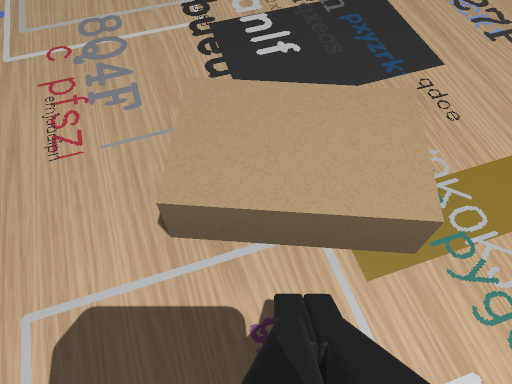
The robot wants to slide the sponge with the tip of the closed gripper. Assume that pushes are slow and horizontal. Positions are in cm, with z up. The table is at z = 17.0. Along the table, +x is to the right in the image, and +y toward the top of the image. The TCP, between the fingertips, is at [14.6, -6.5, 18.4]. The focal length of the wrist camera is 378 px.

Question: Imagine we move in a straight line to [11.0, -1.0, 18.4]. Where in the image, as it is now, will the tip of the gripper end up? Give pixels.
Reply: [208, 181]

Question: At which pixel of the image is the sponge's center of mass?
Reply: [295, 161]

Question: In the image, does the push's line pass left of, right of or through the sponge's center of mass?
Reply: Left of it

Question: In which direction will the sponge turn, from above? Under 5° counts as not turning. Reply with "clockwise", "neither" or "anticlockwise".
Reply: clockwise
